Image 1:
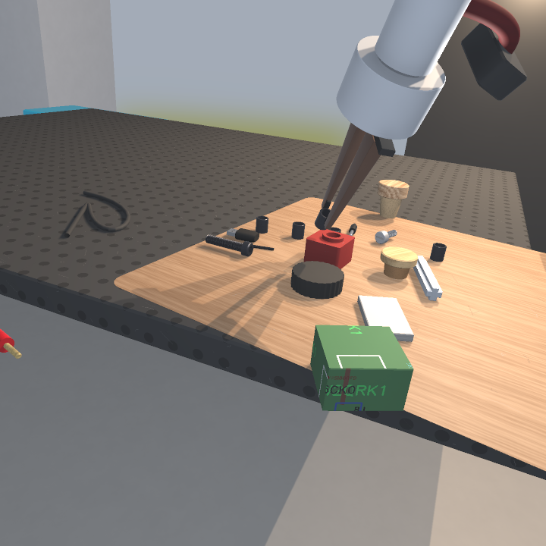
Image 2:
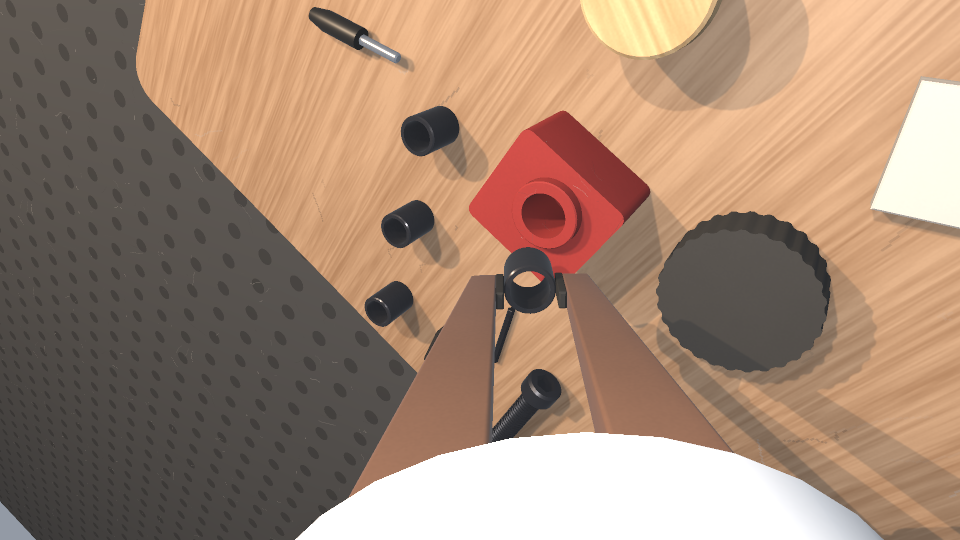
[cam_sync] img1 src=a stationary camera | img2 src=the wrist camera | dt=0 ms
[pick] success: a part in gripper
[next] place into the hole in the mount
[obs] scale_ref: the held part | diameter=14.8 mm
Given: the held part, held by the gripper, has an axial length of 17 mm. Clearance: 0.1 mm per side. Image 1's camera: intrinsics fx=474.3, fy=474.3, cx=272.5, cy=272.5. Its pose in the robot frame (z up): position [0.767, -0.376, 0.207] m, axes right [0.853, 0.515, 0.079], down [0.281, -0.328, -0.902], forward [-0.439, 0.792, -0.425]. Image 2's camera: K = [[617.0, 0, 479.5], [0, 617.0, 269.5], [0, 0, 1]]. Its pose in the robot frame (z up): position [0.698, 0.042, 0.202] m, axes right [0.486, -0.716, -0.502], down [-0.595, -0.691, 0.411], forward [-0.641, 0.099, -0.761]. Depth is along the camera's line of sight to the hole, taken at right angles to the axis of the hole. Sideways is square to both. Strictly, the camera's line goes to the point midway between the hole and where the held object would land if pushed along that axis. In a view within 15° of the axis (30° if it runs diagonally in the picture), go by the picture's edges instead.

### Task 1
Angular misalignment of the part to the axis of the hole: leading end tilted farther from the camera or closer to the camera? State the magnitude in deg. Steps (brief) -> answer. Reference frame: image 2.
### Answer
Leading end at [527, 269]
10 mm back along its center line: [529, 281]
If it were straight, that would be at [512, 283]
The difference has a component of 11.1 px closer to the camera
At about 2.66 px/mm, that's 11.1 / 2.66 = 4.2 mm
Its rear end leans asin(4.2 / 10) = 25° that way, so its leading end points farther from the camera
Final answer: 25° farther

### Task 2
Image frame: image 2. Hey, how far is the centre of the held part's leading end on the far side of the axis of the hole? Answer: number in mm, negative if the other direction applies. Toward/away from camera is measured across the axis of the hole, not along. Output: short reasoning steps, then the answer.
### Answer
Image 2: leading end at [527, 269], hole at [543, 216]
Image 1: leading end at [321, 224], hole at [333, 234]
Let g be the gap along the axis, d the offset away from image 2's camera, and s the offset downward in image 2
s ≈ 9.5 mm
In image 2 it looks 14.0 mm out along the axis: 0.54 g + 0.84 d - 0.04 s = 14.0
In image 1 it looks 8.8 mm out along the axis: 0.94 g + 0.16 d - 0.3 s = 8.8
Solving: g = 10.6 mm, d = 10.3 mm
Final answer: 10.3

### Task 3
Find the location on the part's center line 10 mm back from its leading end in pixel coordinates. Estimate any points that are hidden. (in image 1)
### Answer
[324, 218]

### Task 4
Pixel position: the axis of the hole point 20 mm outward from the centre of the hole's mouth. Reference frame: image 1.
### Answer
[335, 216]

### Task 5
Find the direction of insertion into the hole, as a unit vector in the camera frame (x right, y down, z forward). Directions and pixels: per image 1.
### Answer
[-0.08, 0.90, 0.42]

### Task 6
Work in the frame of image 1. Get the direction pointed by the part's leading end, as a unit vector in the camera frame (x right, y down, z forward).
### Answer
[-0.24, 0.58, 0.78]

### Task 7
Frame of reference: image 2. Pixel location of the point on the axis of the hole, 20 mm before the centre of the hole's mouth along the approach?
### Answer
[513, 240]

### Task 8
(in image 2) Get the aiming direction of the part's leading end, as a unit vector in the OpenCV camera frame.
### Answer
[0.04, -0.34, 0.94]

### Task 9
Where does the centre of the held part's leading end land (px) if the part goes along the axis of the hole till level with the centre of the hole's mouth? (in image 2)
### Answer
[542, 256]

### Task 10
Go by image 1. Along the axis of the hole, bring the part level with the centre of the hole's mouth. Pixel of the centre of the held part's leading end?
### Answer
[320, 234]
